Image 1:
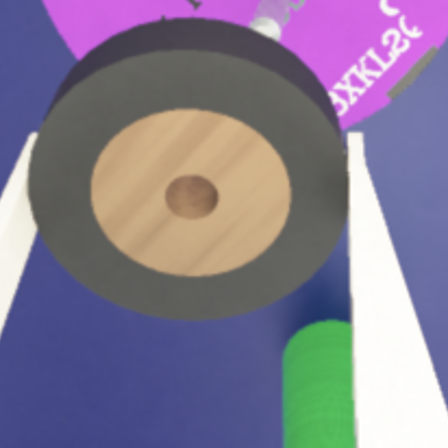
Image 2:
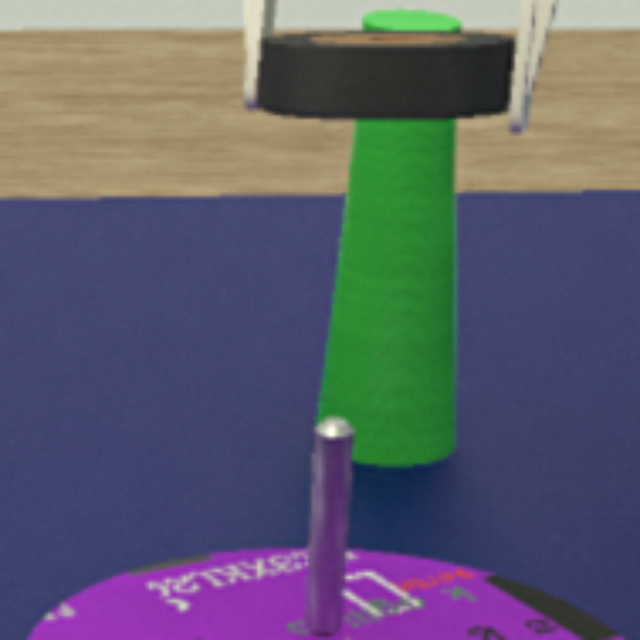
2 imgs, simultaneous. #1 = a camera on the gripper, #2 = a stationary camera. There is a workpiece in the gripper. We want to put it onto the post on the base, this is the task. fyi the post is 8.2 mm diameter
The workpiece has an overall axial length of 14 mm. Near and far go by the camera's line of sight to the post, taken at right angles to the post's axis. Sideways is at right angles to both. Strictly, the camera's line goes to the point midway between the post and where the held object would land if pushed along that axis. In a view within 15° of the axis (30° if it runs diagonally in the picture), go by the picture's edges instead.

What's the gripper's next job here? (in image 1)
Swing the workpiece's back end 8° left and 6° to the near side, pivoting on its leading end. Move the workpiece 3.7 mm right and 7.1 mm to the near side. Then push it straight on.
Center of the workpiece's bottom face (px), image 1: x=196, y=153
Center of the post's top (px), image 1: x=263, y=35
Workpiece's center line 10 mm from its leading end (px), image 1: x=193, y=183
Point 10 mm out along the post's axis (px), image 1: x=259, y=45
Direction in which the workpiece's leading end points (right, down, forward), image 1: [-0.07, -0.49, 0.87]
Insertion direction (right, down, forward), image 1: [0.02, -0.36, 0.93]
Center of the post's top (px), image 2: x=335, y=422
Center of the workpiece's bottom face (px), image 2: x=388, y=109
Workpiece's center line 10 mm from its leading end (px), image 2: x=388, y=60
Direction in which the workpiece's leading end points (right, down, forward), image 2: [0.01, 0.99, 0.17]
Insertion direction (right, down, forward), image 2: [-0.05, 0.94, 0.33]
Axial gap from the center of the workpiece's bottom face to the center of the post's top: 67.2 mm
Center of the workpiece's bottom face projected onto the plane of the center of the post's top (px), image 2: x=369, y=418
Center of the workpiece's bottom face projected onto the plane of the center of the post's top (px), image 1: x=239, y=54
